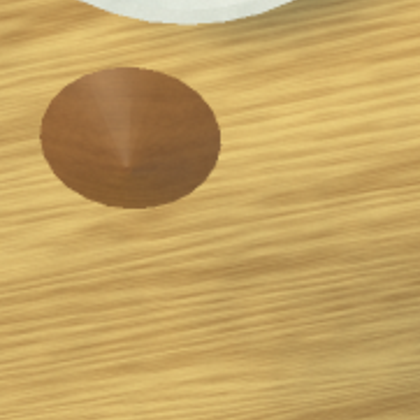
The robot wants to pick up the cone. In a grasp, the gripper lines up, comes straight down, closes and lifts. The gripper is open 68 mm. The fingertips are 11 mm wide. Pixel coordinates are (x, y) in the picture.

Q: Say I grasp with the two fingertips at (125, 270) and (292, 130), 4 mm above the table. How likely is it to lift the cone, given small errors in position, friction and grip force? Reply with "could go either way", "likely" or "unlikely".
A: unlikely
